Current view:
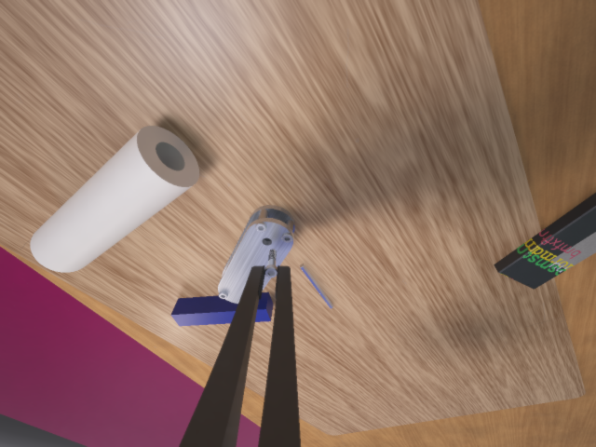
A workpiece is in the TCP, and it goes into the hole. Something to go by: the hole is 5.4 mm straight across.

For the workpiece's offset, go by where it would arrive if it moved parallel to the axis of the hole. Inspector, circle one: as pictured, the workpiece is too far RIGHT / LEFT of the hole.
Right
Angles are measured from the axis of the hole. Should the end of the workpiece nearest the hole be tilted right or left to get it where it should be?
right
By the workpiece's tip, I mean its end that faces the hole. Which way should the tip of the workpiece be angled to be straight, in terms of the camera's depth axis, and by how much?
Toward the camera, 12.8°
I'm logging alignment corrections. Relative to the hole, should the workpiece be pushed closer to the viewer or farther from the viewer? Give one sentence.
It should be pushed closer to the viewer.
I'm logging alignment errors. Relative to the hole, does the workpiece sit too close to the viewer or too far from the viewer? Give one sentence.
It sits too far from the viewer.
